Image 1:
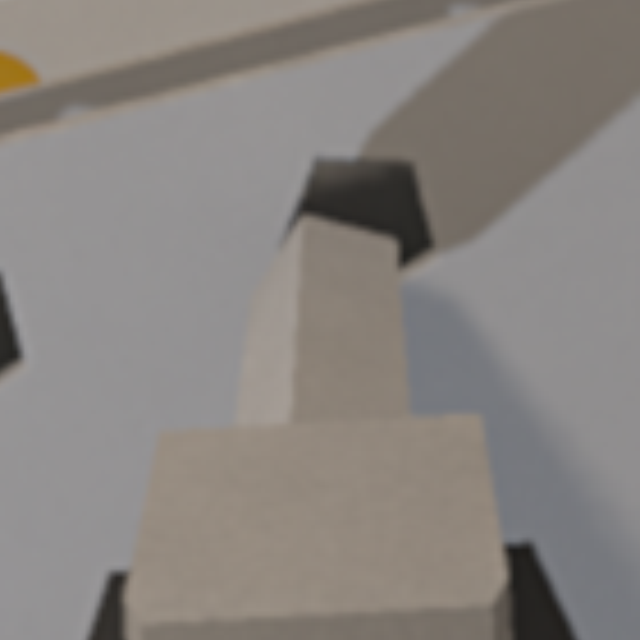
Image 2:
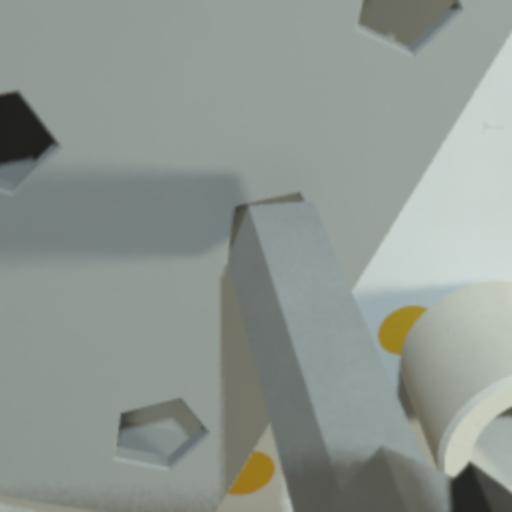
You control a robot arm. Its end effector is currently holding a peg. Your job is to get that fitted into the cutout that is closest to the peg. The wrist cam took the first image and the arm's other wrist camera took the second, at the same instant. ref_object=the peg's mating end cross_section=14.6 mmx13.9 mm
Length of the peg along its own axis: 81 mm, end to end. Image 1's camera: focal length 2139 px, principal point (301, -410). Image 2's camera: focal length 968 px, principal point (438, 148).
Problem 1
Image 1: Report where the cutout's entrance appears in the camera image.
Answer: (362, 228)
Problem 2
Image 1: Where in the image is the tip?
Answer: (332, 291)
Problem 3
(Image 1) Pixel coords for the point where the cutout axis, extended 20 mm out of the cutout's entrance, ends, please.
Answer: (373, 302)
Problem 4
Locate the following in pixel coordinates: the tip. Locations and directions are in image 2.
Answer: (279, 241)
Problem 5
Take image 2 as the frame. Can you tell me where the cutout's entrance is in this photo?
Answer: (273, 236)
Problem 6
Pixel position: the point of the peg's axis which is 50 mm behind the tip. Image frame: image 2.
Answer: (372, 505)
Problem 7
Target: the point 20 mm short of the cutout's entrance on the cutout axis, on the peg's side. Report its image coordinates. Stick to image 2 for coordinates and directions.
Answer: (295, 317)
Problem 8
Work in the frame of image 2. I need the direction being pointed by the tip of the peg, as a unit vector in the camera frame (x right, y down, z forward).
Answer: [-0.32, -0.45, 0.83]
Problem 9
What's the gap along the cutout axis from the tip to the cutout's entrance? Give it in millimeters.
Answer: 8.2 mm
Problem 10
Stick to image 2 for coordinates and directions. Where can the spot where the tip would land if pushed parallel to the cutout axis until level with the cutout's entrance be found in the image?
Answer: (271, 211)
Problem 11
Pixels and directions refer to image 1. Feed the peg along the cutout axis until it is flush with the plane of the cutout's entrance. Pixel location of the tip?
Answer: (329, 261)
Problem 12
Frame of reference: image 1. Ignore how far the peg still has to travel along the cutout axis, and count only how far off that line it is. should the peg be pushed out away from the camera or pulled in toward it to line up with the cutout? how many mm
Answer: pulled in toward the camera, 2.9 mm
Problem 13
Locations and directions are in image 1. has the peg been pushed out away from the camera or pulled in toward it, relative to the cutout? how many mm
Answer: pushed out away from the camera, 2.9 mm
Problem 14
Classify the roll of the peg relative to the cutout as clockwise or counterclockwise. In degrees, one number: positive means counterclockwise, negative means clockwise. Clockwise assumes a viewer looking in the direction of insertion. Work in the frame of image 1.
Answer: -11.0
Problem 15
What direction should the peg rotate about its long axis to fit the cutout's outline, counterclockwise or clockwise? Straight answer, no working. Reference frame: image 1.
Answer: counterclockwise
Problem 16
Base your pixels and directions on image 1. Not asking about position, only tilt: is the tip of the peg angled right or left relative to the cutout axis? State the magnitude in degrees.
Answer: right, 2.1°
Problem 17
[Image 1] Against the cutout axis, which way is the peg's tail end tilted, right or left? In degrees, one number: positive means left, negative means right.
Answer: 2.1
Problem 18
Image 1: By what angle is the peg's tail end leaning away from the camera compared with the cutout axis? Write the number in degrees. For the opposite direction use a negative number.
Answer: -1.1
